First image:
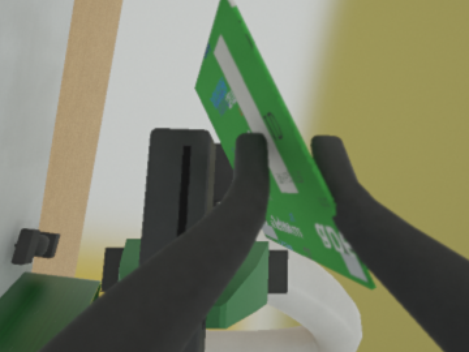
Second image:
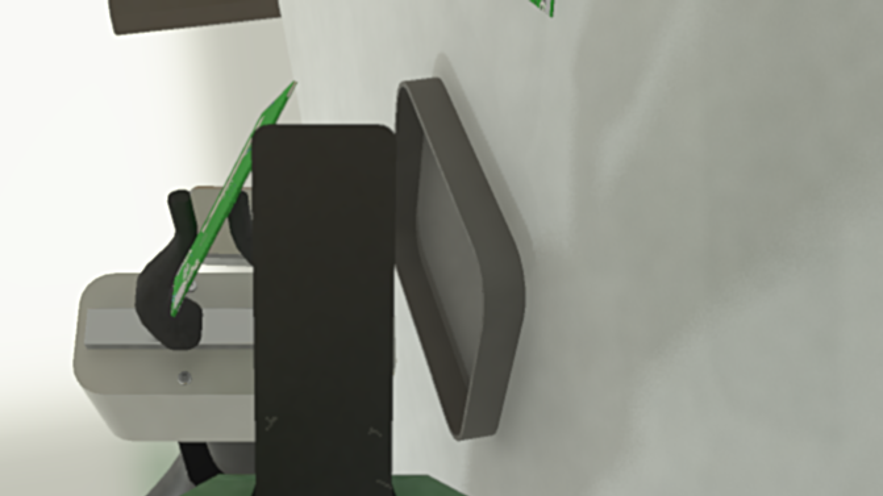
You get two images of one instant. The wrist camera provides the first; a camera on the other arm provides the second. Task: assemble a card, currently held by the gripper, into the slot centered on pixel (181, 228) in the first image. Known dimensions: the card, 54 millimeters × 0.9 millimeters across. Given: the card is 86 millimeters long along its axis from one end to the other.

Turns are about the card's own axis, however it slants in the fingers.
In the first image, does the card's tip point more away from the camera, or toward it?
Away
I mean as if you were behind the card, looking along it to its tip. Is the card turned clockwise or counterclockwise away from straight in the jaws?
Counterclockwise
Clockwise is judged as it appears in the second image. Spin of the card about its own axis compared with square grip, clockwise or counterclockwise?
Clockwise
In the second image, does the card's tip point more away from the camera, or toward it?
Toward
